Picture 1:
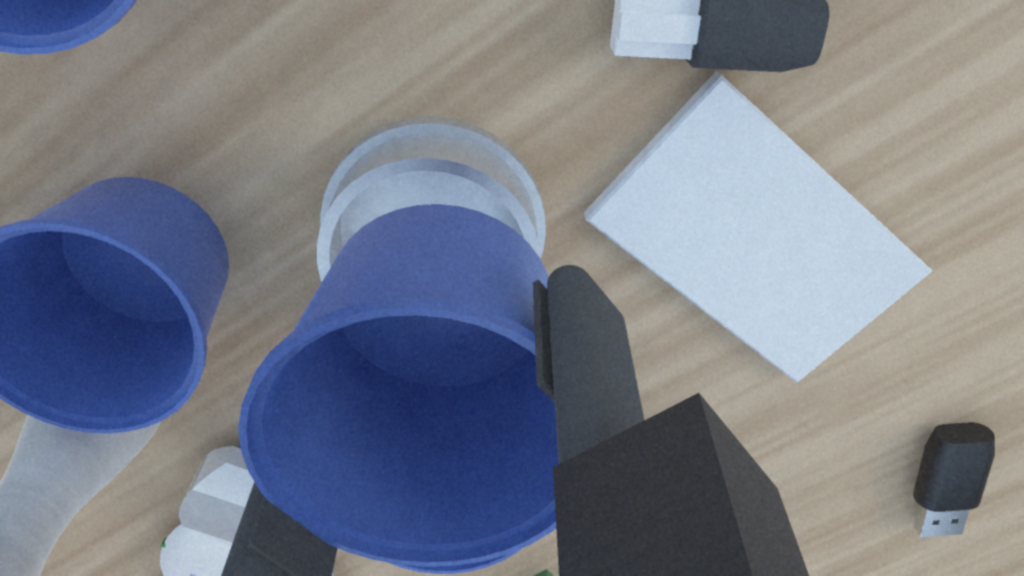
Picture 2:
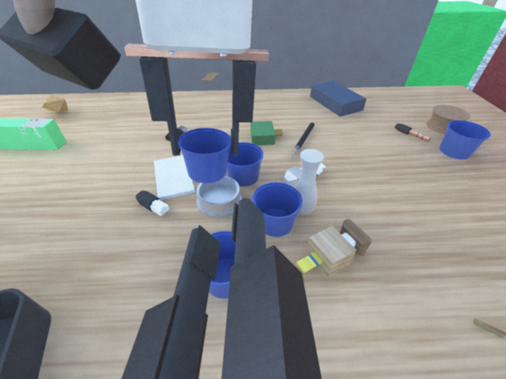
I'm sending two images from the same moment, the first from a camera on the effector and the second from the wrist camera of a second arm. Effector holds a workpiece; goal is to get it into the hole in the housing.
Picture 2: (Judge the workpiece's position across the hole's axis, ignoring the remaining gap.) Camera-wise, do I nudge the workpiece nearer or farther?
farther
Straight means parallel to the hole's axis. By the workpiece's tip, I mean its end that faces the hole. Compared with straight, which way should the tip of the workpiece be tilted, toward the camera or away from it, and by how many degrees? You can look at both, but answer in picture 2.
Away from the camera, 2.4°
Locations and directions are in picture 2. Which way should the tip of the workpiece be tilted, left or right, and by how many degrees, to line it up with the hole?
Right, 4.3 degrees
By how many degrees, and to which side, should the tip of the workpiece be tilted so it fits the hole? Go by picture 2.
4.3° to the right
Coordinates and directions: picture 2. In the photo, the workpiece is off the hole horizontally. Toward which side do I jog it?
The right side
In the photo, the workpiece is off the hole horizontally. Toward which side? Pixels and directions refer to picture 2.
The left side
